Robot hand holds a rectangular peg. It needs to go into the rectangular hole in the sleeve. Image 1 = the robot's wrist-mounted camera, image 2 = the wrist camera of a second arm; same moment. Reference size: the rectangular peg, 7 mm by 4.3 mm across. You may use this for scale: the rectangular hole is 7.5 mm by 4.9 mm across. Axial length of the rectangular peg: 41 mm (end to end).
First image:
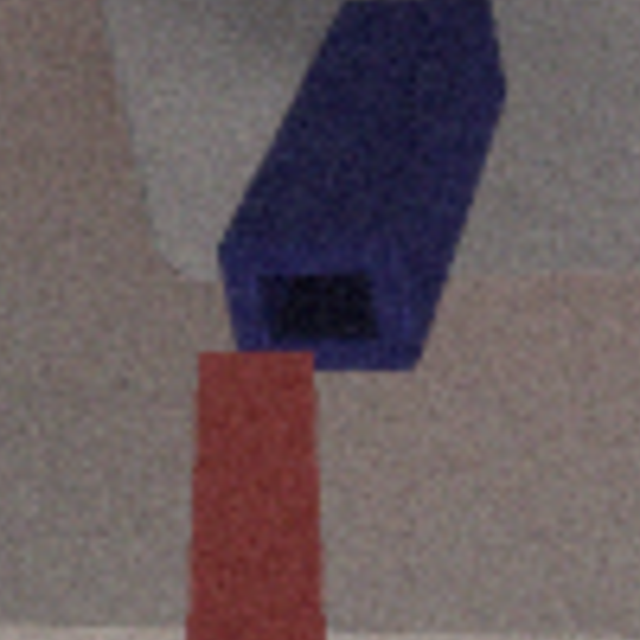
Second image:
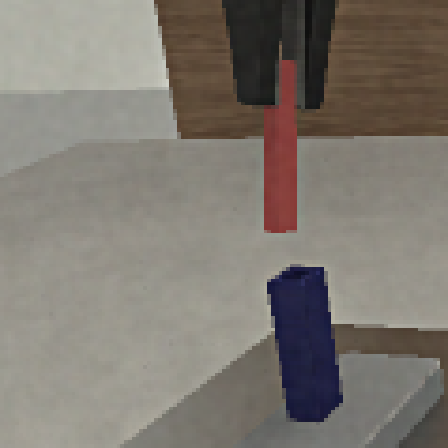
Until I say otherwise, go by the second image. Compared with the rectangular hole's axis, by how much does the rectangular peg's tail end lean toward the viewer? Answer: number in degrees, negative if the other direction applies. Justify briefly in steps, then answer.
If it were straight, the rectangular peg would be seen about 74° from end-on
It's seen about 87° from end-on
Its tail end leans 87 - 74 = 13° away from the viewer, so its leading end points toward the viewer
So: -13
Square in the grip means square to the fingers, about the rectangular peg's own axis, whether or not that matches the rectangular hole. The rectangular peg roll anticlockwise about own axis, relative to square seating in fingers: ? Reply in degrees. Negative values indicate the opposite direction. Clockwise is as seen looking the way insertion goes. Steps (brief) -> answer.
Across its leading end, its midline runs from [273, 231] to [287, 232]
Square in the fingers, that would run from [273, 231] to [287, 232]
So it's rolled about 0°
So: 0
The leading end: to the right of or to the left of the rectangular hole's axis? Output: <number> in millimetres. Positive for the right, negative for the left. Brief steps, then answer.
Leading end at [280, 231], rectangular hole at [295, 274]
Gap along the axis ≈ 11.1 mm
Pushed straight in, it lands at [287, 274]
Its miss has a component of 8.6 px to the left
Scale that way ≈ 4.17 px/mm
Offset = 8.6 / 4.17 = 2.1 mm
So: -2.1
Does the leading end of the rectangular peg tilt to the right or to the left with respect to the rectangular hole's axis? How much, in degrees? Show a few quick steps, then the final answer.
Leading end at [280, 231]
20 mm back along its center line: [279, 149]
If it were straight, that would be at [268, 151]
The difference has a component of 11.9 px to the right
At about 4.3 px/mm, that's 11.9 / 4.3 = 2.8 mm
Its tail end leans asin(2.8 / 20) = 8° that way, so its leading end points to the left
So: 8° left
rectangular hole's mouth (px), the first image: [315, 309]
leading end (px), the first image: [255, 382]
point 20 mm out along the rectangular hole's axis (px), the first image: [235, 500]
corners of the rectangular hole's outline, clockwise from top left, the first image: [254, 277], [364, 275], [377, 341], [267, 342]
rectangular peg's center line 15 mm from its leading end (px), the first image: [255, 535]
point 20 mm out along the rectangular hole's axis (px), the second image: [284, 196]
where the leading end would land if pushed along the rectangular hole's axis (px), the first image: [299, 283]
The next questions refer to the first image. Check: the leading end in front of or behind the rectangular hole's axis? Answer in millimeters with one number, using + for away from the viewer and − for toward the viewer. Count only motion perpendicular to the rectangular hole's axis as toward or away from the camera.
-1.3
